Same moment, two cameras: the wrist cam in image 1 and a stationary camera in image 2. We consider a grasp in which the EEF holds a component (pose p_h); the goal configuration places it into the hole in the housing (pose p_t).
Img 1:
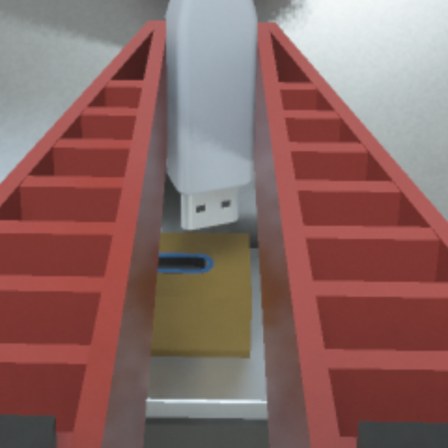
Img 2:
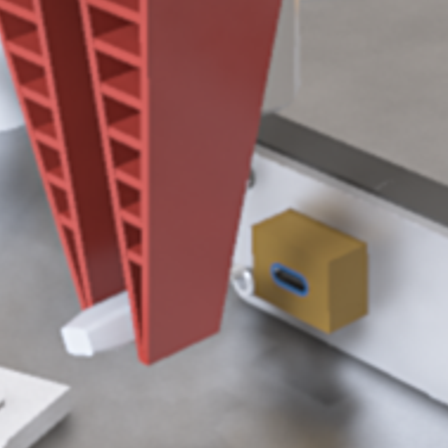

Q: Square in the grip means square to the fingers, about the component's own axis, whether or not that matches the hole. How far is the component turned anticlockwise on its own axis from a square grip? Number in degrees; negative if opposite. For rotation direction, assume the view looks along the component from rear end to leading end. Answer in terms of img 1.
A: 20

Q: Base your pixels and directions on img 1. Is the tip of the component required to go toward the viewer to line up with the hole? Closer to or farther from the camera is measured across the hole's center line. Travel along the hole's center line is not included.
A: no

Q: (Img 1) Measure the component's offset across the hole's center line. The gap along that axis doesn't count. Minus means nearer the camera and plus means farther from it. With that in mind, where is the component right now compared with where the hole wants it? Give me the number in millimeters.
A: -4 mm

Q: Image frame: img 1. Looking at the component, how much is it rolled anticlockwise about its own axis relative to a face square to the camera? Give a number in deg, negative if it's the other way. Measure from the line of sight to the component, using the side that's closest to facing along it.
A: 20

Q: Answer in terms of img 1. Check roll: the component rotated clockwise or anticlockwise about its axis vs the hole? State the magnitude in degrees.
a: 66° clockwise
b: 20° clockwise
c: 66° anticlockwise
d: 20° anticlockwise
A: d

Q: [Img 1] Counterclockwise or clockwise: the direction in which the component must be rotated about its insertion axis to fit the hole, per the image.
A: clockwise
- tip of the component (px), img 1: [209, 222]
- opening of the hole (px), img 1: [178, 263]
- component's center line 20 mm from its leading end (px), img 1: [210, 92]
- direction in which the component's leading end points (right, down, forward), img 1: [0.00, 0.94, 0.35]
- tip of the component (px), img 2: [232, 269]
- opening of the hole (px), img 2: [289, 279]
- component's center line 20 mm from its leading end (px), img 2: [149, 307]
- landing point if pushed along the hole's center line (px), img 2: [272, 251]
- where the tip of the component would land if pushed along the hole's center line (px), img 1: [209, 282]
